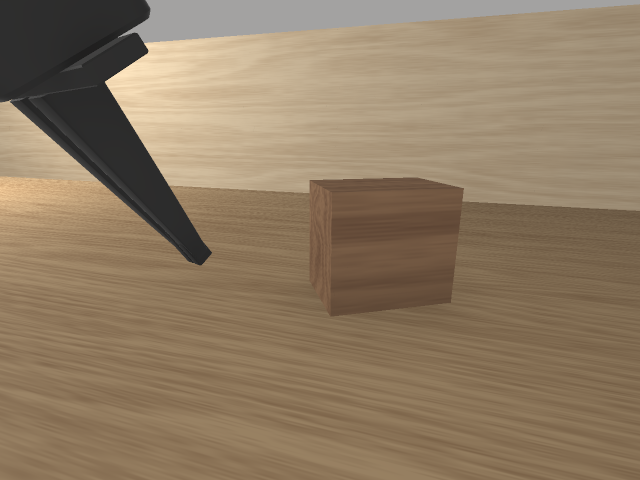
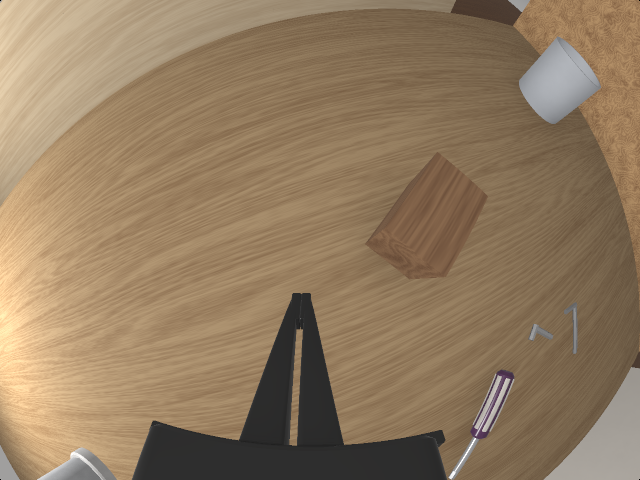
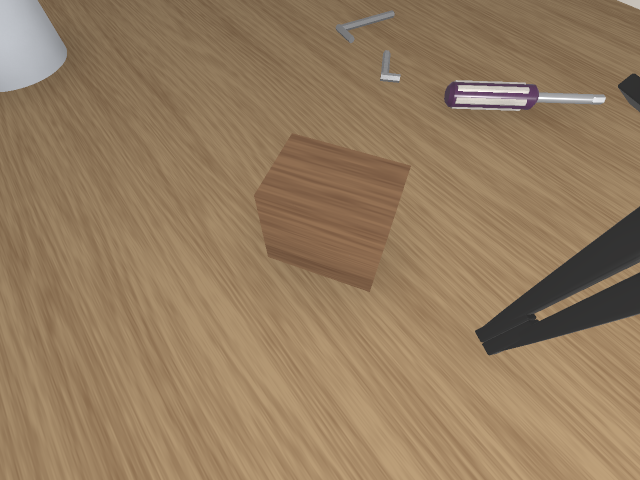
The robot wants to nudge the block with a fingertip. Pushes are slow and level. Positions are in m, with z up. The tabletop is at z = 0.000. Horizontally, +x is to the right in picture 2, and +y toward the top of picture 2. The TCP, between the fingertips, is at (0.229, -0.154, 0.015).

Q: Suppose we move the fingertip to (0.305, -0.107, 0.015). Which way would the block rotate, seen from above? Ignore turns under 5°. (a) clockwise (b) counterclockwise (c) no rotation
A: c
